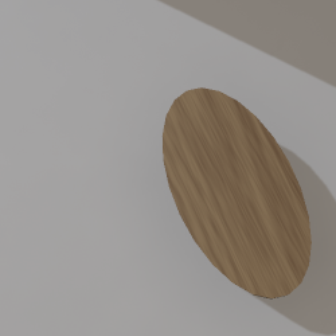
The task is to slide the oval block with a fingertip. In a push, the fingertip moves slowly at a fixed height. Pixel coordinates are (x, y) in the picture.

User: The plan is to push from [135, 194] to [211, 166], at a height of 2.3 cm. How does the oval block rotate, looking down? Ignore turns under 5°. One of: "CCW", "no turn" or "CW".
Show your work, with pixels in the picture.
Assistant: In the picture, it goes mostly right.
The center of mass is at [237, 195]. Projected to the push's height, it's at [236, 191].
The push's line passes above the center of mass.
Pushing right, above the center of mass, turns it clockwise.
Answer: CW
